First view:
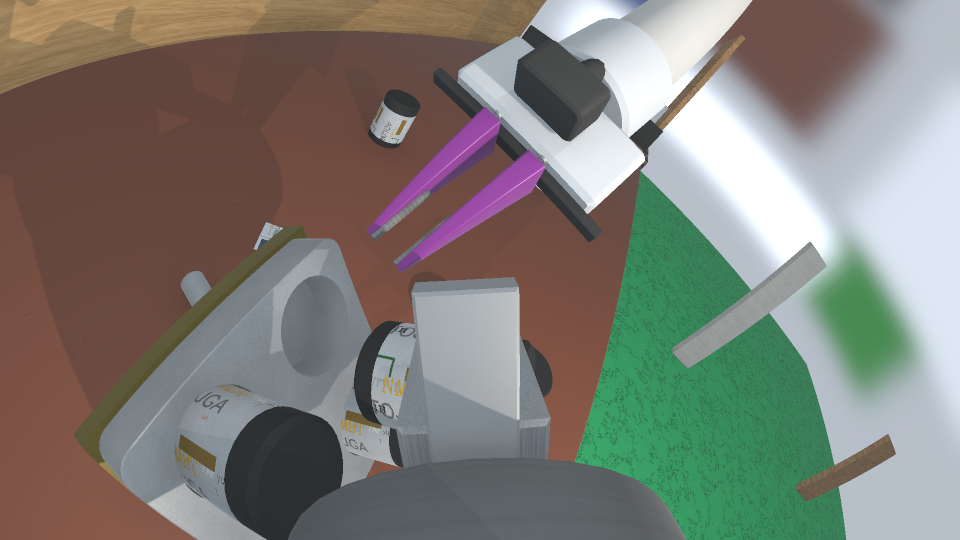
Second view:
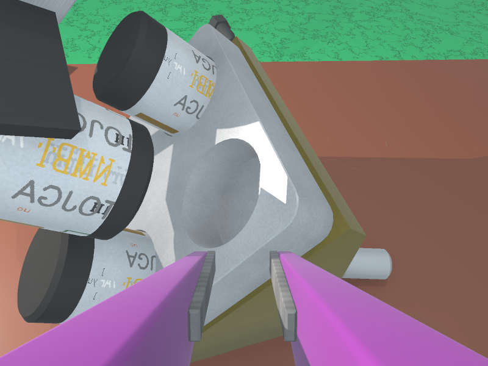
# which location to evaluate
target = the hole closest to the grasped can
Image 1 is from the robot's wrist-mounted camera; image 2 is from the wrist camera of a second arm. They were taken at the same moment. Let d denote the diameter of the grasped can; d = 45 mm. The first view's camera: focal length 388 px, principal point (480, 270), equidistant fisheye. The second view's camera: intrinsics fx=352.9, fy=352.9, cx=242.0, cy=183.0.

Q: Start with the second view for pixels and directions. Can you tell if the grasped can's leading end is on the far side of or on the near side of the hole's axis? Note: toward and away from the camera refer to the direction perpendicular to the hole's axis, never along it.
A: far side
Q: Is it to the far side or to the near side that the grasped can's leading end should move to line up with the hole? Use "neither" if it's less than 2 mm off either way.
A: near side
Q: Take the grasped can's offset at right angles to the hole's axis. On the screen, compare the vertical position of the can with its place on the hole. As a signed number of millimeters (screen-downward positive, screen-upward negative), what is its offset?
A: +9.0 mm
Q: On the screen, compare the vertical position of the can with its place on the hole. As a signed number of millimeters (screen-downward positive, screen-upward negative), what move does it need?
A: -9.0 mm
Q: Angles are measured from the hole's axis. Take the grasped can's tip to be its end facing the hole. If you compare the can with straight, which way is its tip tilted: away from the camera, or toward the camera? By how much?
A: Toward the camera, 2.2 degrees
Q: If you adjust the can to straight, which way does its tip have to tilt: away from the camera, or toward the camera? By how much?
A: Away from the camera, 2.2 degrees
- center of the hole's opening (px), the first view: (317, 326)
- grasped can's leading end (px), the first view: (381, 371)
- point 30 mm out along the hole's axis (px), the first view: (370, 334)
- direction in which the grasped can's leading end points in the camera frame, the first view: [-0.95, -0.08, 0.30]
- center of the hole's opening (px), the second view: (218, 191)
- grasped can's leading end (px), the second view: (124, 181)
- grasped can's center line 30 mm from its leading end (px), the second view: (38, 154)
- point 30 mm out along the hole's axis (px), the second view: (156, 167)
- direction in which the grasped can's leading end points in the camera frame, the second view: [0.71, 0.29, 0.64]
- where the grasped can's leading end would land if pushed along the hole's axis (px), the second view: (191, 204)
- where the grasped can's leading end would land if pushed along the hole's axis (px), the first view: (324, 359)
